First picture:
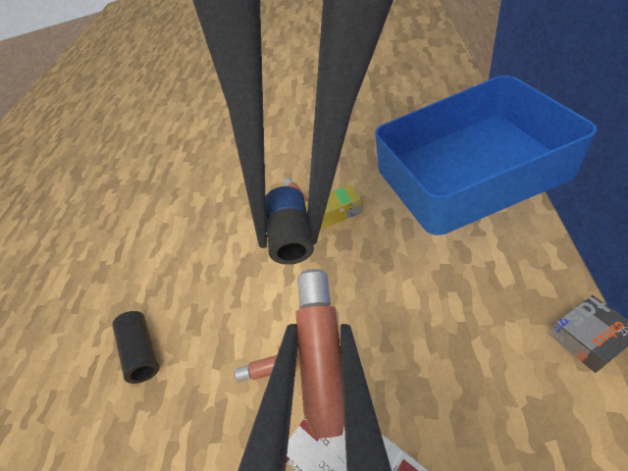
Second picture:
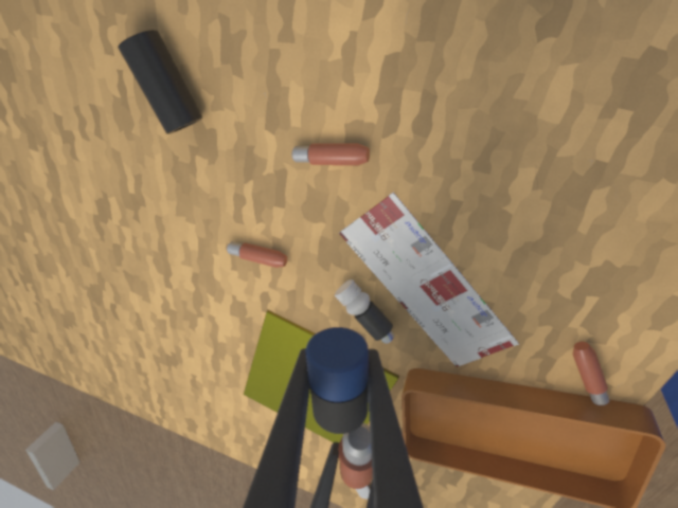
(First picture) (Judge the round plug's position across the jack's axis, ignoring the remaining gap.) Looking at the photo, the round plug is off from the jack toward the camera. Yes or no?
Yes
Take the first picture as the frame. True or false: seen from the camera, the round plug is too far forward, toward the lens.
True
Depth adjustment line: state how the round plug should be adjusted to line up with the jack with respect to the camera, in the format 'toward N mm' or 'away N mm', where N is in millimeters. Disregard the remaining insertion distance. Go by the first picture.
away 2 mm
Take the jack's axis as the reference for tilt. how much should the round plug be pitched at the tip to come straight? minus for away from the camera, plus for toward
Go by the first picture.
-16°
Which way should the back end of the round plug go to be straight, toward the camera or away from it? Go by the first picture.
Toward the camera, by 16°.
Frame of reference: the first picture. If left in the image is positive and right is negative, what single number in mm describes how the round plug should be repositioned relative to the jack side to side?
+6 mm
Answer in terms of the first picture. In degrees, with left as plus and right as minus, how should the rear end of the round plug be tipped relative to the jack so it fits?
-4°
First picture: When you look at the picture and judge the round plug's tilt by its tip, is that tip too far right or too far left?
The tip is too far right.
